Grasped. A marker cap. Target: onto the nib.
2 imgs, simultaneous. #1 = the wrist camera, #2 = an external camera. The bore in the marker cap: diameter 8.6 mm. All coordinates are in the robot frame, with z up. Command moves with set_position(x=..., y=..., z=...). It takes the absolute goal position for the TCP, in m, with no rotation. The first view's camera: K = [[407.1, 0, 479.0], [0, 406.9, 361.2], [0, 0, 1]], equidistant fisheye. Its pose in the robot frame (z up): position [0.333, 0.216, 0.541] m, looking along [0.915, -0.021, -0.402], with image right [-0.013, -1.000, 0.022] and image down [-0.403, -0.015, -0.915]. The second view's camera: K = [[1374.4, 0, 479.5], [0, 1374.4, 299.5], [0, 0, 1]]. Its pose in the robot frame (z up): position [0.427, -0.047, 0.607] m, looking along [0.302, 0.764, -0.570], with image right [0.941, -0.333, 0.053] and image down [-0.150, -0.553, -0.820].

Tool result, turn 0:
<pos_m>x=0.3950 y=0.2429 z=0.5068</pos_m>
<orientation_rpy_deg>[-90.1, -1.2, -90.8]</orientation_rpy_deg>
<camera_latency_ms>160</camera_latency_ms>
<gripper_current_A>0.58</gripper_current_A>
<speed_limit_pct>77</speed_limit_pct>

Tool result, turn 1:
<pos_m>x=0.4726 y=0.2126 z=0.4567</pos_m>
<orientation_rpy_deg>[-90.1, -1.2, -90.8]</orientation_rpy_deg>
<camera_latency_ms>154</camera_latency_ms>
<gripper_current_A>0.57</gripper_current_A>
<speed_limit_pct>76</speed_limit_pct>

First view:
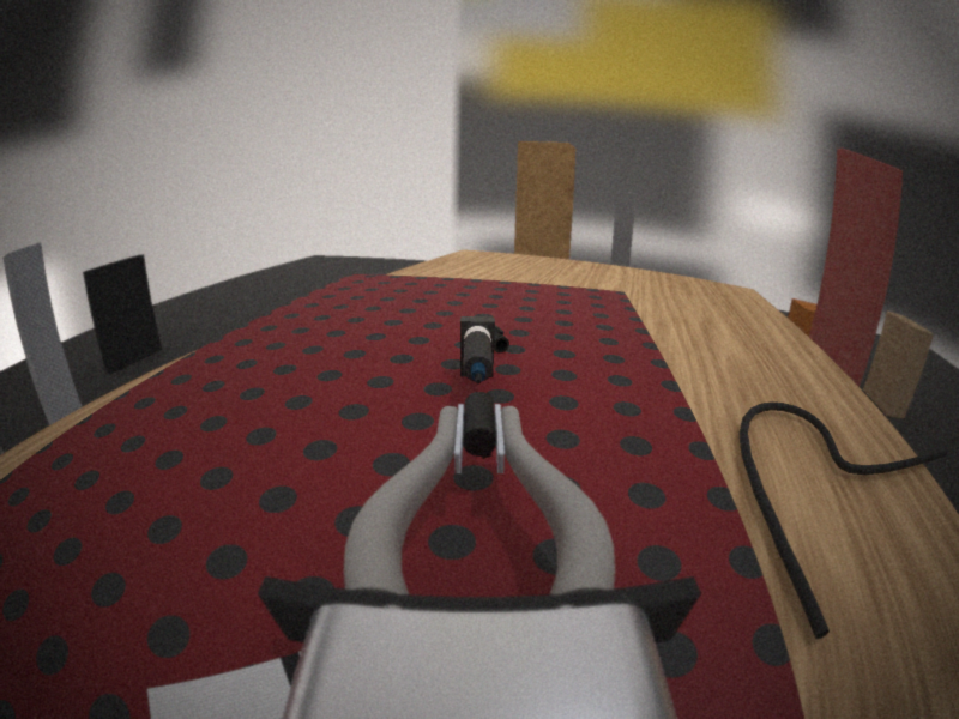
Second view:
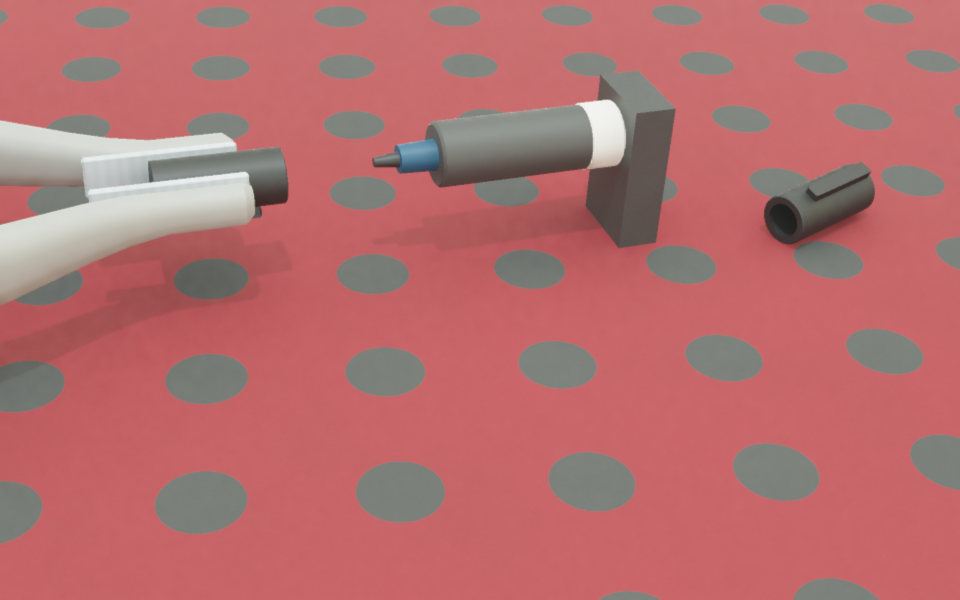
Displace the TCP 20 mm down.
set_position(x=0.4726, y=0.2126, z=0.4367)

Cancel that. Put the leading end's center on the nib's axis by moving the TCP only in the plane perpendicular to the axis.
set_position(x=0.4726, y=0.2128, z=0.4569)
